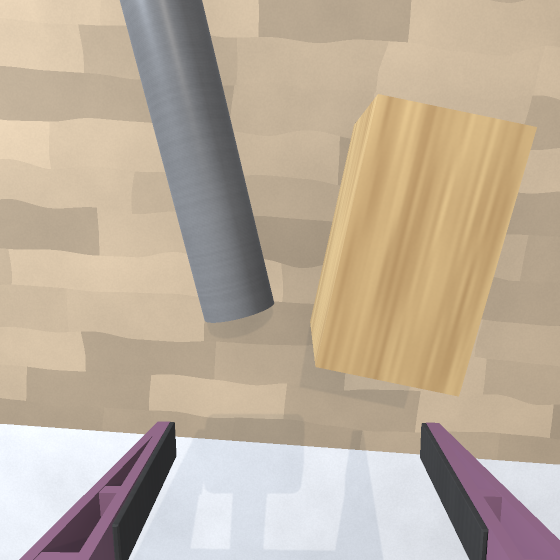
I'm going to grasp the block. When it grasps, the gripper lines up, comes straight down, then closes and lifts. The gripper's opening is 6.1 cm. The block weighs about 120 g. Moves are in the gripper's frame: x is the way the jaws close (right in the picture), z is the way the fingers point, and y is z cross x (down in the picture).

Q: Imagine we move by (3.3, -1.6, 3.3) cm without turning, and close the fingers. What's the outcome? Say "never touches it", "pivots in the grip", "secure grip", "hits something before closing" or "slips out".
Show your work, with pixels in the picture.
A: Open fingertips: (303, 337) and (500, 337)
Their height above the table: 4.9 cm
Way in: clear.
The fingers overlap it by 0.4 cm from their tips.
Width at the pads: 4.7 cm
Once gripped, the pads press on it about 10° from head-on.
Weight: about 120 g
Center of mass: (400, 244), 2.8 cm horizontally from the middle of where it's gripped
The pads can hold that.
Answer: secure grip
